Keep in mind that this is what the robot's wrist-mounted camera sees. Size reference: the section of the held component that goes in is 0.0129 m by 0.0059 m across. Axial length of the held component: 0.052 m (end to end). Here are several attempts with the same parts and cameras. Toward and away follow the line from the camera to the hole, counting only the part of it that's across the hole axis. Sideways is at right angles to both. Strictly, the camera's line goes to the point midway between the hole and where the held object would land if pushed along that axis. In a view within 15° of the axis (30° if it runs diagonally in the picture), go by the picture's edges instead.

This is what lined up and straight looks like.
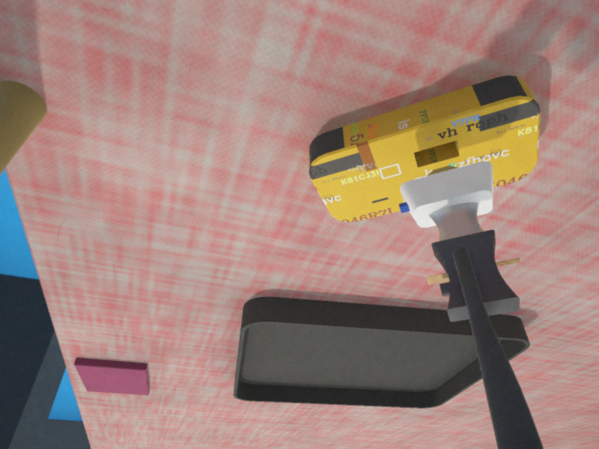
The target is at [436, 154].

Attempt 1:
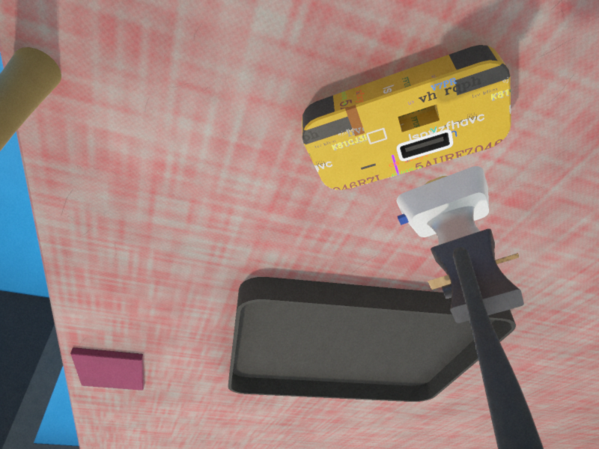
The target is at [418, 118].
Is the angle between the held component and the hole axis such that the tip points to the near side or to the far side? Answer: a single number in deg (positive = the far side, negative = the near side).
3
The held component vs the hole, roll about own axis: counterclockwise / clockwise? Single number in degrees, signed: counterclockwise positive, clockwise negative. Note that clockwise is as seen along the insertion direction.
6
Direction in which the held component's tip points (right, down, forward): [-0.03, -0.71, 0.71]

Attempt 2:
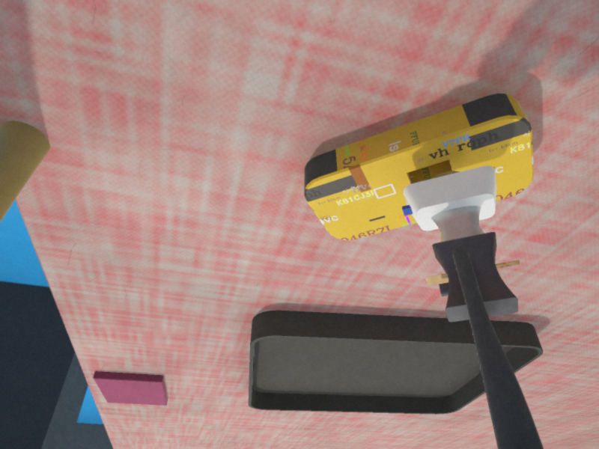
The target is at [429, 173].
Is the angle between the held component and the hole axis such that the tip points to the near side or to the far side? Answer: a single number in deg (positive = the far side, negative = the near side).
3
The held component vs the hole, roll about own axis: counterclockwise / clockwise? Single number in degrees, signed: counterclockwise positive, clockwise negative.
-3
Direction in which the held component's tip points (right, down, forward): [0.04, -0.76, 0.65]

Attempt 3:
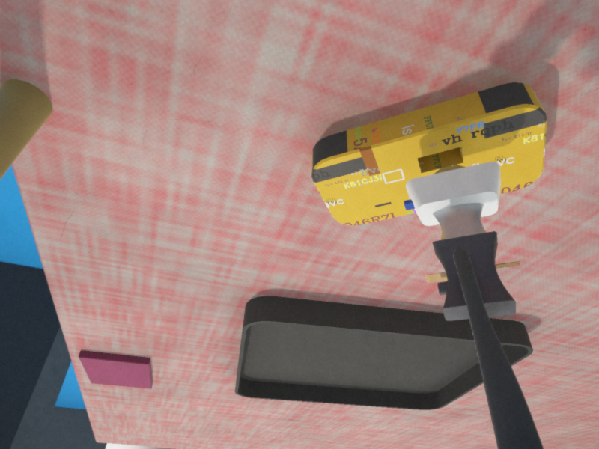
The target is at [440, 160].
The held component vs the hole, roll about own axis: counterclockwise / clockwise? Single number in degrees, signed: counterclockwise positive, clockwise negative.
0
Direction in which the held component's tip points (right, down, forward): [0.06, -0.80, 0.60]

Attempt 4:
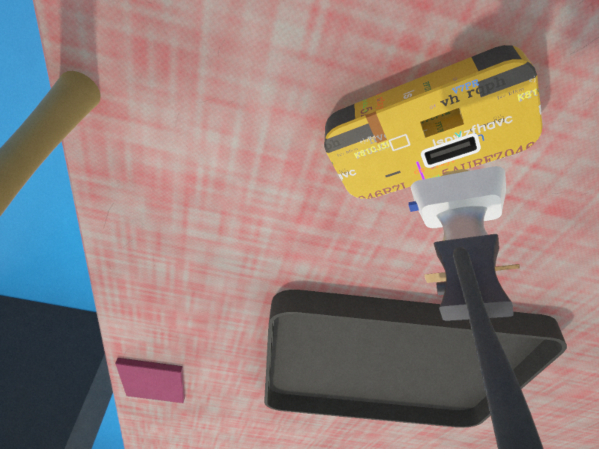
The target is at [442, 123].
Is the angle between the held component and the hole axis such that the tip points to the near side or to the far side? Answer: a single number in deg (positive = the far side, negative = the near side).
-3
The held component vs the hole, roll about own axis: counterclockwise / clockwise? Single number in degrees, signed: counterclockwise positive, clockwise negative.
-5
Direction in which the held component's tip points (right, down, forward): [0.12, -0.78, 0.62]

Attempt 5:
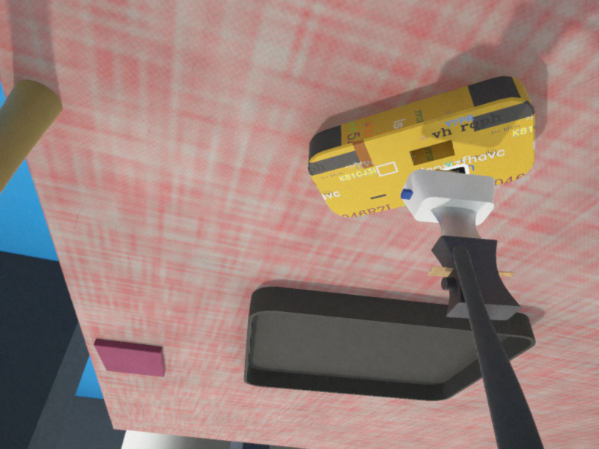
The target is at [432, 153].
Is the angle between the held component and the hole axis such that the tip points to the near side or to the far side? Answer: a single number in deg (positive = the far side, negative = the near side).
0
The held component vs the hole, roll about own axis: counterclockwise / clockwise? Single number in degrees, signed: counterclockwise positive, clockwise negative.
-32
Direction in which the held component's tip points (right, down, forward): [-0.01, -0.79, 0.62]

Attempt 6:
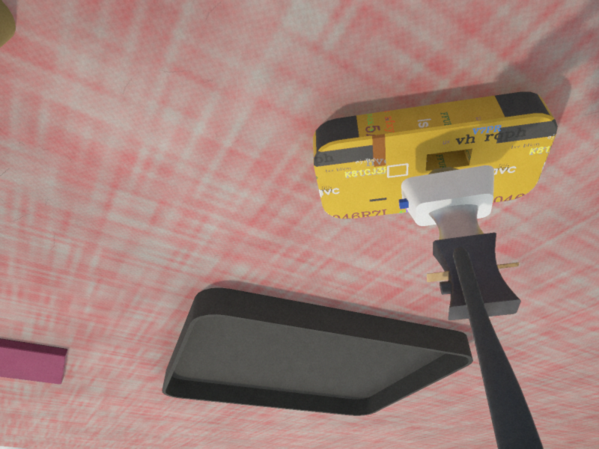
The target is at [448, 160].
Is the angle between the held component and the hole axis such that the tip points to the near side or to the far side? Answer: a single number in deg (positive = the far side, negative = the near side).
0
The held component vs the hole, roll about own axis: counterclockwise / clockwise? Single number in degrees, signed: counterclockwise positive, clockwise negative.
3
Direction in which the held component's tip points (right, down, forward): [-0.01, -0.79, 0.62]

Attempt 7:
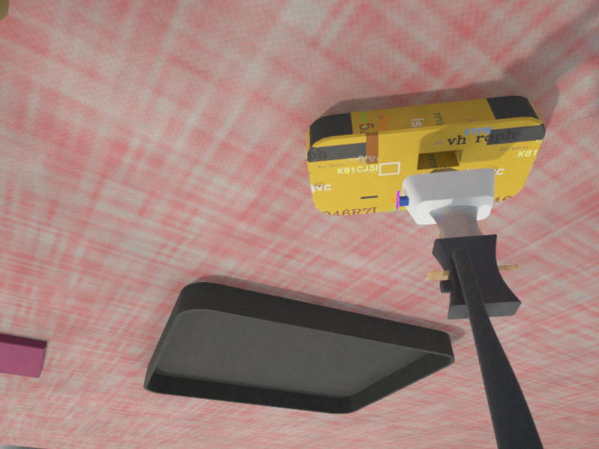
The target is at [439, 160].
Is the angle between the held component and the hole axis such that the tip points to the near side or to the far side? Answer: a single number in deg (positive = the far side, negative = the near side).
0
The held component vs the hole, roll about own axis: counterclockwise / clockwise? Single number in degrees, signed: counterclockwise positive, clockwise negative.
0
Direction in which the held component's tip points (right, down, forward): [-0.01, -0.79, 0.62]
